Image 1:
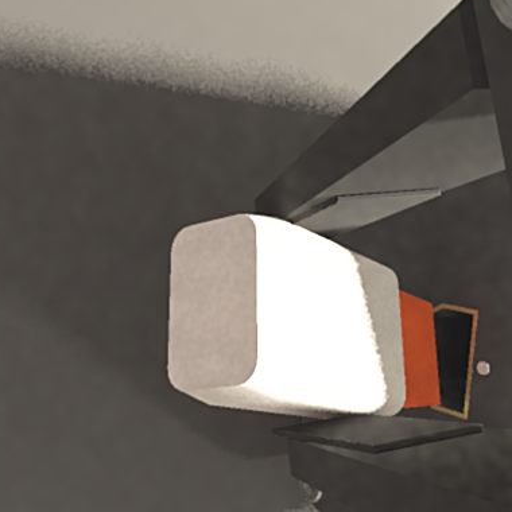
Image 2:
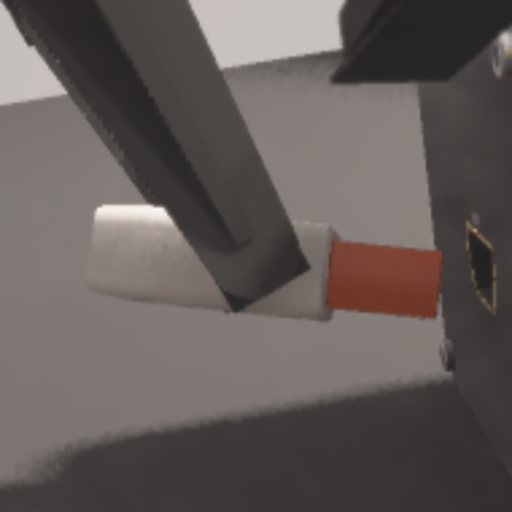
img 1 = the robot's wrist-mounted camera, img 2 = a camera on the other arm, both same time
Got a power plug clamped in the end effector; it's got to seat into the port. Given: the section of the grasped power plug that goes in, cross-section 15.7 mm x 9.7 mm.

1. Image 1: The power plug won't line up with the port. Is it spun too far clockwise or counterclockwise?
It's spun 18° too far counterclockwise.
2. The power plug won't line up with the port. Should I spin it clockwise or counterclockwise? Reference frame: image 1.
Spin it 18° clockwise.
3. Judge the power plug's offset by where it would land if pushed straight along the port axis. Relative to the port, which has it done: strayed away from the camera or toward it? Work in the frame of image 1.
away
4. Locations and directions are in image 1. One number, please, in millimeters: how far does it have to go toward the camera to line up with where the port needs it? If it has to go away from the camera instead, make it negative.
+1.8 mm
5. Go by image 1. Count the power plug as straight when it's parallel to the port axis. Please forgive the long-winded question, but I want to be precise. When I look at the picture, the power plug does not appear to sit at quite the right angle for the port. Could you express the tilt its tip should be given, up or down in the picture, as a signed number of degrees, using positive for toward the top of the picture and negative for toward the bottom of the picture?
+9°
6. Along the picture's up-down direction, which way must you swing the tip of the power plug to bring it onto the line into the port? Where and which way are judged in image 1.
Upward
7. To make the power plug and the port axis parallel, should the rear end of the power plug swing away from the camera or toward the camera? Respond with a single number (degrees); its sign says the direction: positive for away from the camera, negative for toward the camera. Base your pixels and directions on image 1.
15
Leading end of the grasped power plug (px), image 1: [408, 356]
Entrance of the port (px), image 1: [443, 357]
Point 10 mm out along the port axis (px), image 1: [404, 360]
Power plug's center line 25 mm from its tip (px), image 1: [328, 334]
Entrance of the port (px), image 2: [481, 268]
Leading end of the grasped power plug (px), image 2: [439, 287]
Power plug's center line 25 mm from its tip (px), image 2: [274, 270]
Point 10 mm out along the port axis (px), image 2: [416, 278]
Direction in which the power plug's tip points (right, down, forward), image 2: [0.99, 0.10, -0.03]
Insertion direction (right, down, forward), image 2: [0.98, -0.15, 0.13]
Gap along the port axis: 6.7 mm
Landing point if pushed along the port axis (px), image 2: [482, 280]
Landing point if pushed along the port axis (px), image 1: [434, 354]
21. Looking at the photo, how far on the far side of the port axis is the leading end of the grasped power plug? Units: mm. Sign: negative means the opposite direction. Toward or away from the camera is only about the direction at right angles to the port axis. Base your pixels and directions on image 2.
0.6
